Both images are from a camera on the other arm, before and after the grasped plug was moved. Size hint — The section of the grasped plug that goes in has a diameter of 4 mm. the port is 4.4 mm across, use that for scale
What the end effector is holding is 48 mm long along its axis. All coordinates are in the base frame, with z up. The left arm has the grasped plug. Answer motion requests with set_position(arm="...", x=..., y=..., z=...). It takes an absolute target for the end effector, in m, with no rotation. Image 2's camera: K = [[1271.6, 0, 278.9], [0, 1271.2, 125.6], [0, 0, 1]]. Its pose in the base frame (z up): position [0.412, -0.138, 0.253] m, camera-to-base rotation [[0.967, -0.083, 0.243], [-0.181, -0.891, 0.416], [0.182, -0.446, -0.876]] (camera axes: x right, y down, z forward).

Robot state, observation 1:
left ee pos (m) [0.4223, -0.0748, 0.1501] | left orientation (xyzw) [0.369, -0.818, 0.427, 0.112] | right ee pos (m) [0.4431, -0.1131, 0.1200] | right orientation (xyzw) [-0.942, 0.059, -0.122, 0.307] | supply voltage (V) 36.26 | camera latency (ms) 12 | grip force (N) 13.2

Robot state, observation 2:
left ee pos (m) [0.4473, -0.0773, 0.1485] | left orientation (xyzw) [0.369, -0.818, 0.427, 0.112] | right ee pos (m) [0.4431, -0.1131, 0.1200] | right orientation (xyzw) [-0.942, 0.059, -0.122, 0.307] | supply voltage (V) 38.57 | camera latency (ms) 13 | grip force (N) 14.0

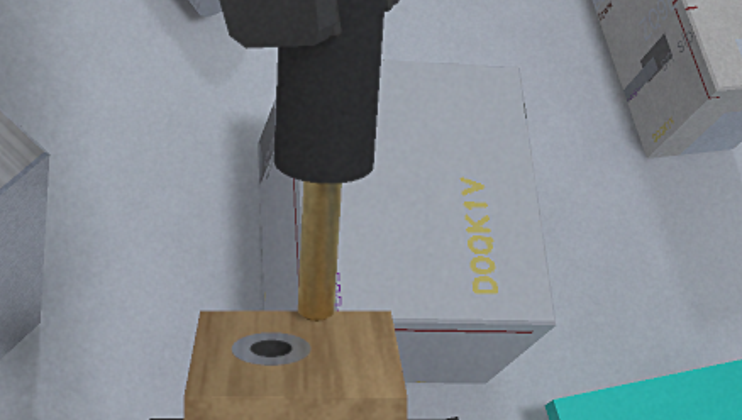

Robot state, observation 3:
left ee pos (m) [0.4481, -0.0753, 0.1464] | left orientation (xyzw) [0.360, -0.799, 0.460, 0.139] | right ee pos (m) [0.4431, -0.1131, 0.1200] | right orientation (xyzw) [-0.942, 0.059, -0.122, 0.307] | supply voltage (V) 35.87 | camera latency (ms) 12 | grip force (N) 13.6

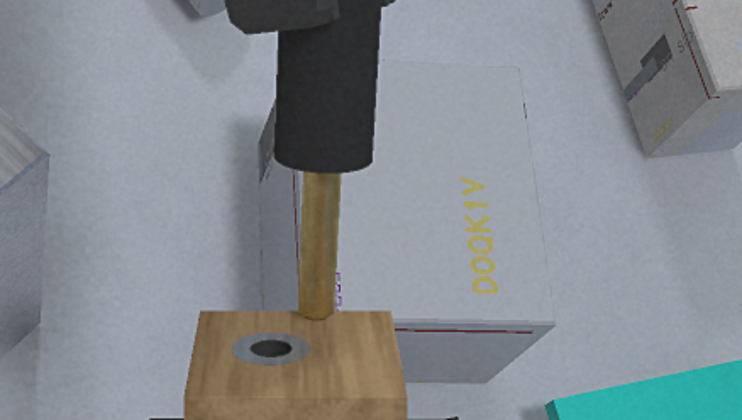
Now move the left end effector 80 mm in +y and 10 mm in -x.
set_position(arm="left", x=0.4381, y=0.0047, z=0.1464)
